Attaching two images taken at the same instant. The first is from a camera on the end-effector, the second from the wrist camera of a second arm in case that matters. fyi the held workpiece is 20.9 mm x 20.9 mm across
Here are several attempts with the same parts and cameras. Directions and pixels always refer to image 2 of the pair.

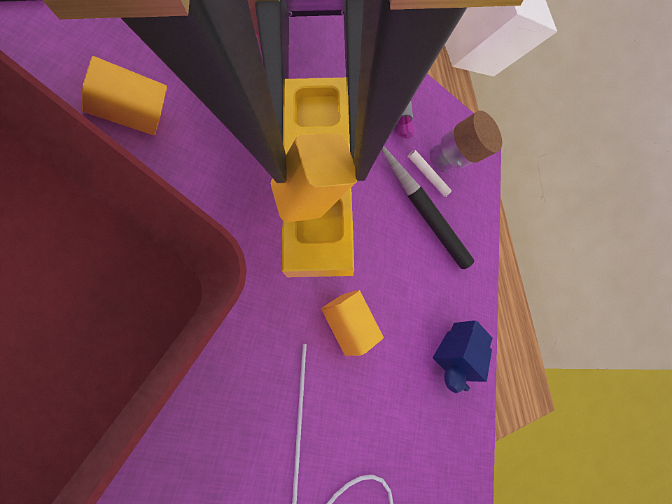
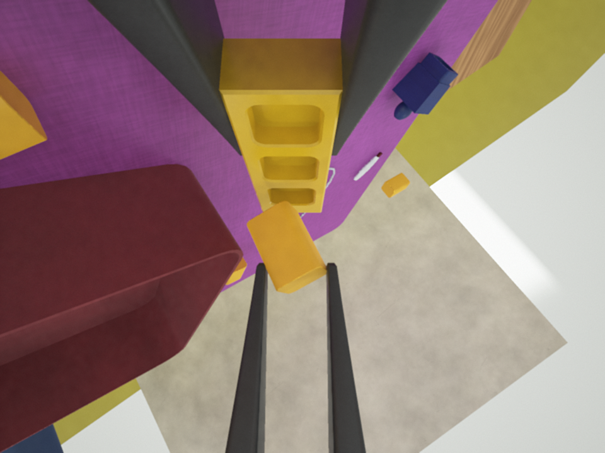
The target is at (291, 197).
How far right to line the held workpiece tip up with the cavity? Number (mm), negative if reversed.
8.5
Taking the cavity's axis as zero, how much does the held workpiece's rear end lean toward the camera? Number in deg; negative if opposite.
8
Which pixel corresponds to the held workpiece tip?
(272, 217)
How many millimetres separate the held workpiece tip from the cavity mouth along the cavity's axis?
12.1 mm

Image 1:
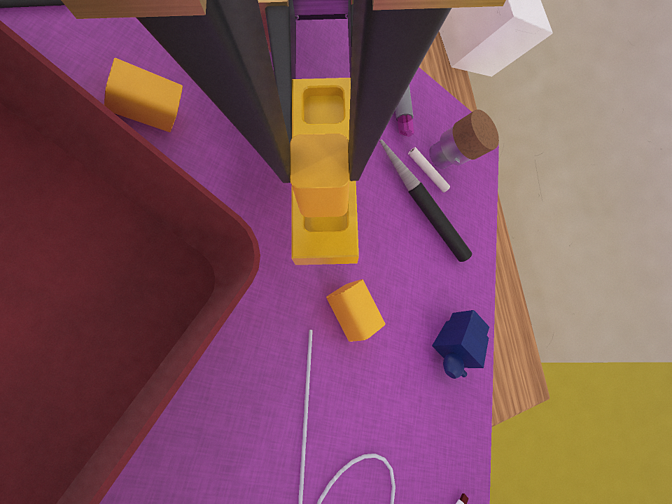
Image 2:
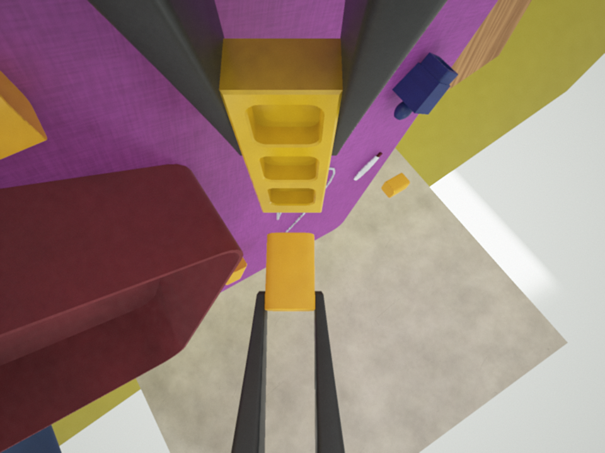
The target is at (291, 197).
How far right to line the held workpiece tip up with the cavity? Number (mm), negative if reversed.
0.0
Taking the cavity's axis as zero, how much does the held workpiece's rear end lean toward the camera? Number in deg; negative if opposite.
0
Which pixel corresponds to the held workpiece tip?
(291, 238)
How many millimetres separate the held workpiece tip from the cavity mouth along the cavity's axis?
20.3 mm

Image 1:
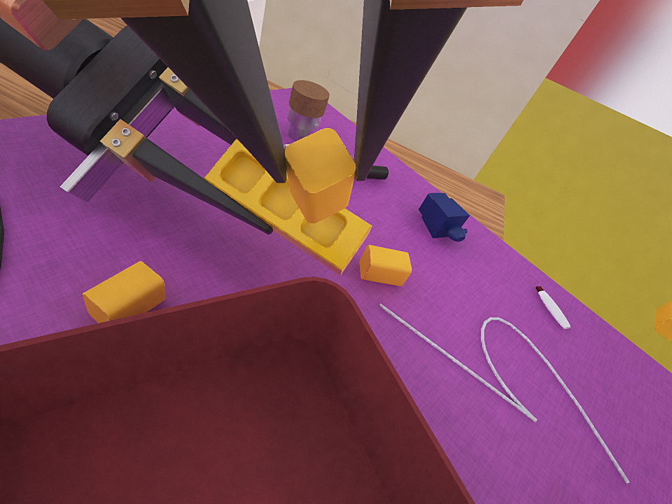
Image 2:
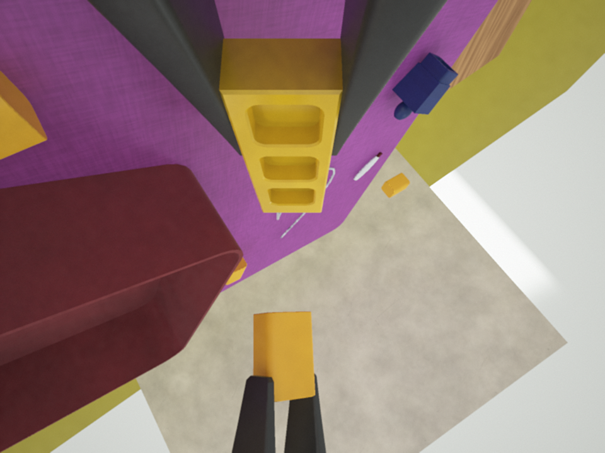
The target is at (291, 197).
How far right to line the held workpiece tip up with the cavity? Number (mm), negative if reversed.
3.7
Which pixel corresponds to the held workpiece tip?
(281, 312)
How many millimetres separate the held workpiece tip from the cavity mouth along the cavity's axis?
53.6 mm

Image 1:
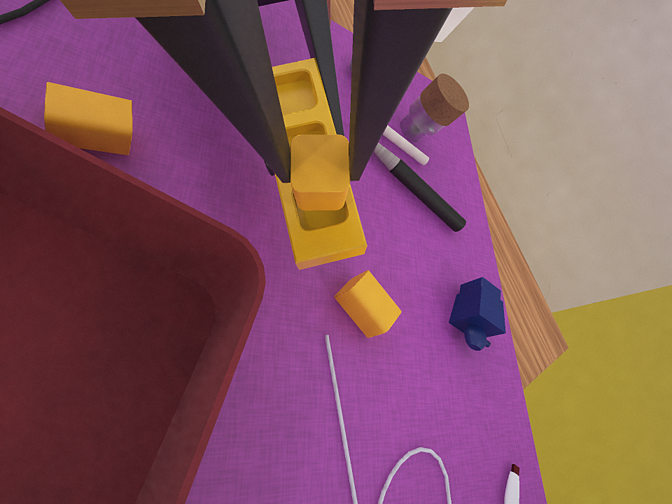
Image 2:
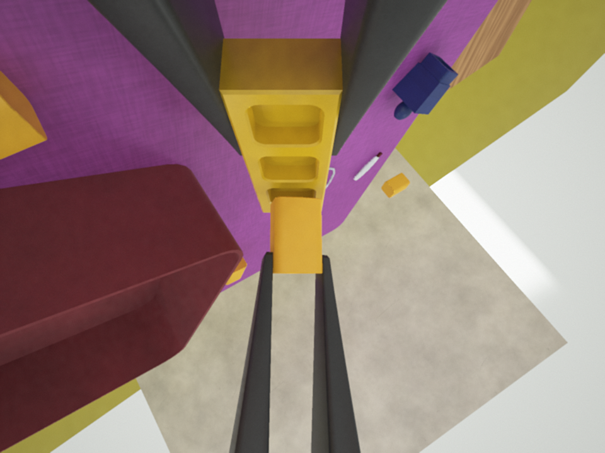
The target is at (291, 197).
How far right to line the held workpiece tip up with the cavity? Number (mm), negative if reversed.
-1.7
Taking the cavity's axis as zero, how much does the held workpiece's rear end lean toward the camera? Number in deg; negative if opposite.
-8
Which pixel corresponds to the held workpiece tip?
(295, 202)
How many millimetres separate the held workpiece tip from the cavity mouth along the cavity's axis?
4.6 mm

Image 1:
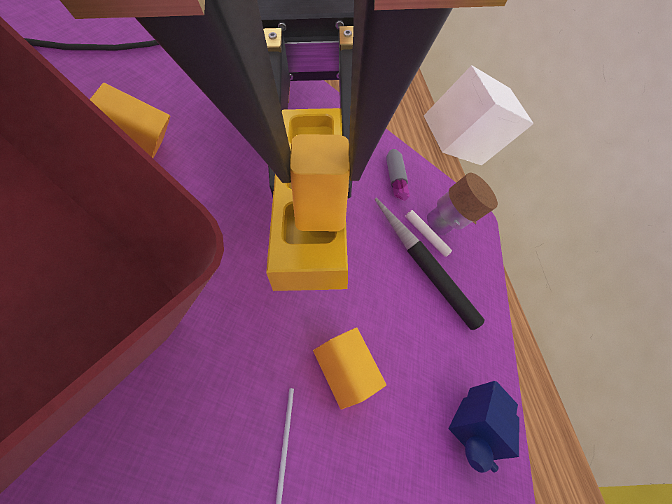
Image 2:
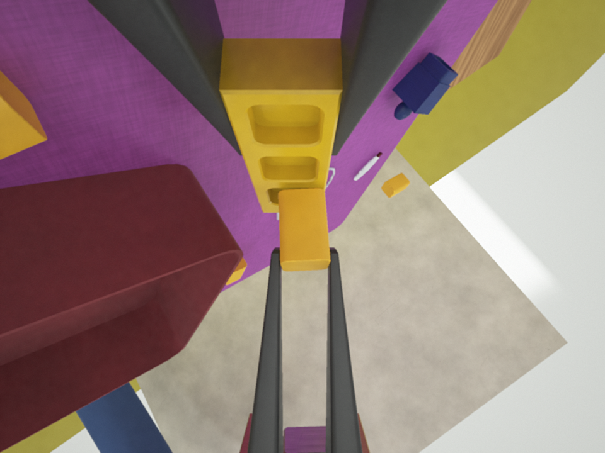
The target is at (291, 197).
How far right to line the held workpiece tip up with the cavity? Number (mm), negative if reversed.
-4.8
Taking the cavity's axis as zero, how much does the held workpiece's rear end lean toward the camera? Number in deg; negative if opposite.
2
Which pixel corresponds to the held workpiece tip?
(301, 198)
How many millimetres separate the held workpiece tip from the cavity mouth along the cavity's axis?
1.7 mm

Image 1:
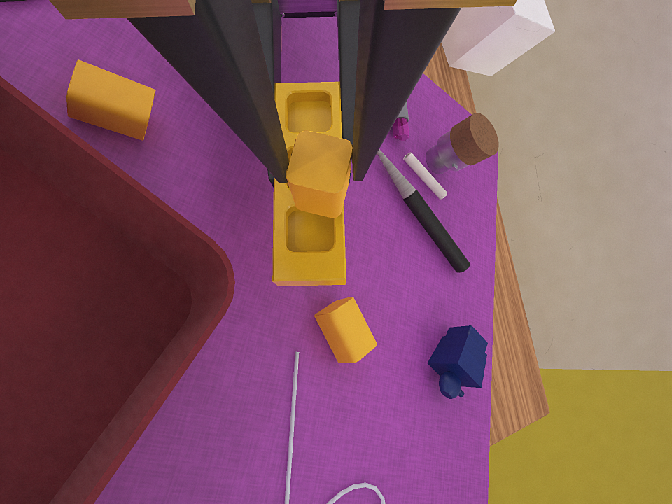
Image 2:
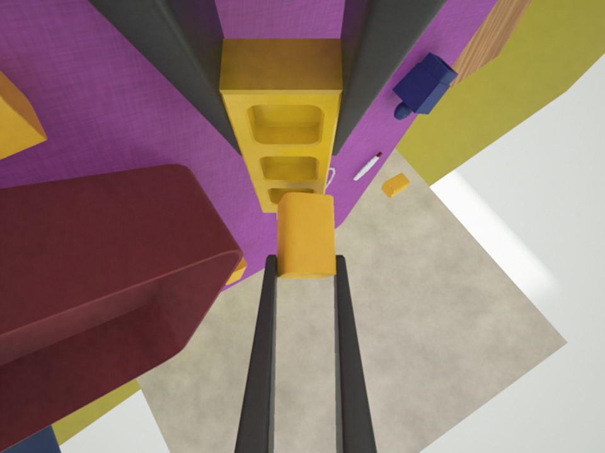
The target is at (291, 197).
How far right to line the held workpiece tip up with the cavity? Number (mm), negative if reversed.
-5.9
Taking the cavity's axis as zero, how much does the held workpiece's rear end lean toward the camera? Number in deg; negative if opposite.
-2
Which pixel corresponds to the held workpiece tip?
(304, 201)
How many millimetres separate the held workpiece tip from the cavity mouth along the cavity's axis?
7.2 mm
